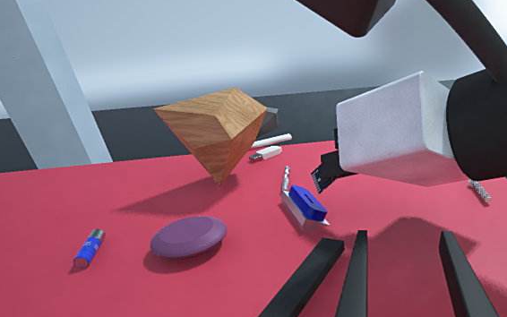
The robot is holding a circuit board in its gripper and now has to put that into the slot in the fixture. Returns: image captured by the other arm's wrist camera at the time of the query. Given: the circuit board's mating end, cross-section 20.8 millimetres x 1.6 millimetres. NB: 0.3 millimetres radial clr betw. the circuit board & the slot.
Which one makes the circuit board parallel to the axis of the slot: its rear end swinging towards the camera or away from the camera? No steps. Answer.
Away
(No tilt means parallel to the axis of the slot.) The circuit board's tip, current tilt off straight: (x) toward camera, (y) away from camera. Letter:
y
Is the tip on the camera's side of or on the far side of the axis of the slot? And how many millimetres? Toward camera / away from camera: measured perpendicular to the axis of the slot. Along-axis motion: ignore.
Unclear from this view: somewhere between 12 mm to the camera's side and 4 mm to the far side. A closer look or another angle would help.
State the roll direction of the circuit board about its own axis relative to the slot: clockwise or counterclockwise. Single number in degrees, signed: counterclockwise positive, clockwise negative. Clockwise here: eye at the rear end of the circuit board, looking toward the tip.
+20
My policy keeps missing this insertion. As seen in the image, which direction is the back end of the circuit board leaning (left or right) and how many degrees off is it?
Right, 20 degrees
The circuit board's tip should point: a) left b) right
b
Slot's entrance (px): [308, 198]
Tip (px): [315, 183]
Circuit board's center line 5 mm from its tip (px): [318, 180]
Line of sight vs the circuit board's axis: 52°
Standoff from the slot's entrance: 15 mm
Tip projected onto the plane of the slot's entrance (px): [308, 198]
